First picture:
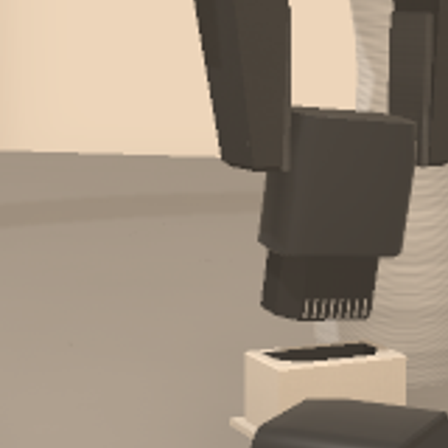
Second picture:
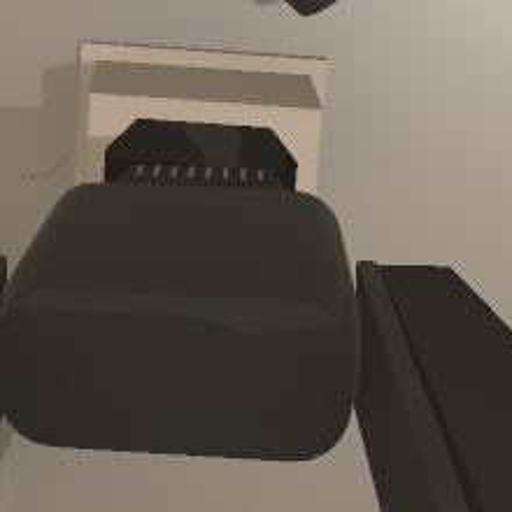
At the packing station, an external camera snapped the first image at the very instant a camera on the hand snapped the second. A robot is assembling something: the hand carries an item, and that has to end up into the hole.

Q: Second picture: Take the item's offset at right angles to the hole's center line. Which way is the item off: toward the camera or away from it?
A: Away from the camera, 2 mm.

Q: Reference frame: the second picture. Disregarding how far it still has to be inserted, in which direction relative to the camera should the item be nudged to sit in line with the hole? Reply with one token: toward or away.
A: toward

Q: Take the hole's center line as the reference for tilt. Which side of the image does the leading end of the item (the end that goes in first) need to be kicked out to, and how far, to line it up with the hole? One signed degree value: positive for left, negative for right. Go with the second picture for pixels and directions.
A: 3.7°

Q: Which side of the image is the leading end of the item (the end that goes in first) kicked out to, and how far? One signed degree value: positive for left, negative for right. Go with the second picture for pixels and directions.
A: -3.7°

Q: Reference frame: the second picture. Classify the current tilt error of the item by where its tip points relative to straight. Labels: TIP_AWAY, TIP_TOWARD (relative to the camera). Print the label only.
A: TIP_AWAY

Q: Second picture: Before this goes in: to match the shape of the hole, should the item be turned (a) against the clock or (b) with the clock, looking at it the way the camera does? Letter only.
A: b

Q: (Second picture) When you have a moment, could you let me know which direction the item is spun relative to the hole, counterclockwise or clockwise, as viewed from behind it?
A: Counterclockwise
